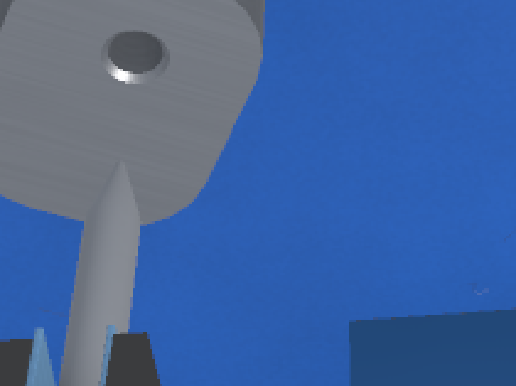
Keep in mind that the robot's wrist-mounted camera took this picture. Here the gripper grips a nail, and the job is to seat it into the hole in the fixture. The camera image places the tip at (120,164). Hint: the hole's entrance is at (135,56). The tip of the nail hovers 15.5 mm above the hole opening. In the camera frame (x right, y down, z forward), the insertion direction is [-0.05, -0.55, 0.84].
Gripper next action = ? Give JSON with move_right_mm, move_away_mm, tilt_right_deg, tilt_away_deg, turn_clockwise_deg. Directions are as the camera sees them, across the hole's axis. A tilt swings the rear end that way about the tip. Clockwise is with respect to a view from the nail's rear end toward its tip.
{"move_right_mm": 0.0, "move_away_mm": -0.2, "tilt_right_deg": 0, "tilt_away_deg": 0, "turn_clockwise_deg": 0}
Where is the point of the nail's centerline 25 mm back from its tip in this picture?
(91,374)
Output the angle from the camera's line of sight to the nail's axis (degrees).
43.5°
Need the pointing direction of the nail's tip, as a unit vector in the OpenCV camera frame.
[-0.05, -0.55, 0.84]
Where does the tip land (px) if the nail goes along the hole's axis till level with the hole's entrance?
(135,58)
